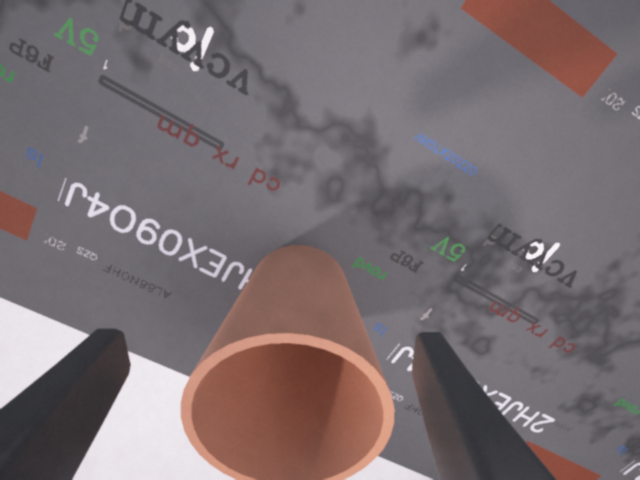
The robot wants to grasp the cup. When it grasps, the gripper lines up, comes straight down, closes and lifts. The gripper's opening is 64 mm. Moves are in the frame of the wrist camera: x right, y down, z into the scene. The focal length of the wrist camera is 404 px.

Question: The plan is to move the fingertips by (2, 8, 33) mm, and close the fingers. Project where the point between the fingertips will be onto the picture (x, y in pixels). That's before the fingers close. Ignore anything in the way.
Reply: (289, 347)

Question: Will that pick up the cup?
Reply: No

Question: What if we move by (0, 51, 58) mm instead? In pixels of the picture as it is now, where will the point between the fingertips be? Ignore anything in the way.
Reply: (290, 446)

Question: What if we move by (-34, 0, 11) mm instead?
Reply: (139, 338)
